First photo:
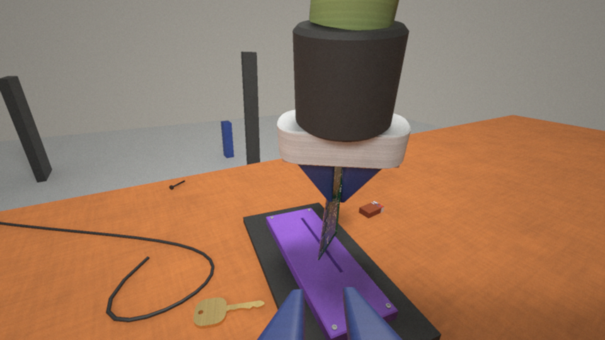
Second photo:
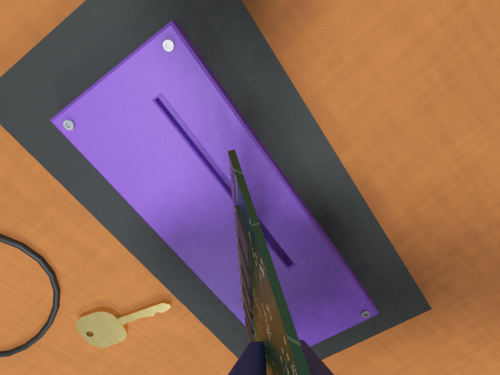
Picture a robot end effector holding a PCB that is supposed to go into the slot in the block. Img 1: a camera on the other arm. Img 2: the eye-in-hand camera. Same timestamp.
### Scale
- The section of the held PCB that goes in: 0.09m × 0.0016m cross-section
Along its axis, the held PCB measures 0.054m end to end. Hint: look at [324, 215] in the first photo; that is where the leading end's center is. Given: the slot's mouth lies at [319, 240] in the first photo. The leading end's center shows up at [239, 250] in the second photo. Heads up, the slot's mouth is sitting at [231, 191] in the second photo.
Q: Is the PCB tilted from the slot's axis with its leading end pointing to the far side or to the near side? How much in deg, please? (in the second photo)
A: 24 degrees to the near side

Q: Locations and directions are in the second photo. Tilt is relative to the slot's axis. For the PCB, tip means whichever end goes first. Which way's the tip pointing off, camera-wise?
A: Toward the camera.

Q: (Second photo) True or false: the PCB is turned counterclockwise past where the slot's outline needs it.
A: False

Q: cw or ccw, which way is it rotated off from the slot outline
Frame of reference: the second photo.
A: cw

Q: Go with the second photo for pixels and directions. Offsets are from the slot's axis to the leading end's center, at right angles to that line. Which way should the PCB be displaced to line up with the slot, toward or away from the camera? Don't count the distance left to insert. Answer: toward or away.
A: toward

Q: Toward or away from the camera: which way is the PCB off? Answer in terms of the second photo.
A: Away from the camera

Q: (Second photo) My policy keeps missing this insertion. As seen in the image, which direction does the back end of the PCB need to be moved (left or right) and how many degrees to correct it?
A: Left, 16 degrees

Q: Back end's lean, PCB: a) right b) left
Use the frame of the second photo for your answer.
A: a

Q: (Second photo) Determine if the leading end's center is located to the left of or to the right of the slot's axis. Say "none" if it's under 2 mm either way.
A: right
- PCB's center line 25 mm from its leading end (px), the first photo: [331, 202]
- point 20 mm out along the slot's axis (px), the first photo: [320, 224]
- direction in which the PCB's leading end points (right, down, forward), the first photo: [-0.19, 0.62, 0.76]
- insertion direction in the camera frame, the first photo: [-0.03, 0.92, 0.40]
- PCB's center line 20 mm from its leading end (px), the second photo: [255, 309]
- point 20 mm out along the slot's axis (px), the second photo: [229, 215]
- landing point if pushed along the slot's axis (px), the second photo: [241, 201]
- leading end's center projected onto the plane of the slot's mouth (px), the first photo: [322, 244]

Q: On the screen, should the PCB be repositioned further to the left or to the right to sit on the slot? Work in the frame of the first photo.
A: It should be repositioned further to the left.

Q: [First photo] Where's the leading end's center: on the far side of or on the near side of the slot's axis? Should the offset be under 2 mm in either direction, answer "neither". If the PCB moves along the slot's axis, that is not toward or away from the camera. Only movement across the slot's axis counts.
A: near side

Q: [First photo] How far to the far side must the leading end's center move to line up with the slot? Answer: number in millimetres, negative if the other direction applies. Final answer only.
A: +5.0

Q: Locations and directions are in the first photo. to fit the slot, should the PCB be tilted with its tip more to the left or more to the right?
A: right

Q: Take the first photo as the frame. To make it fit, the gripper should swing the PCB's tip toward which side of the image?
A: Right
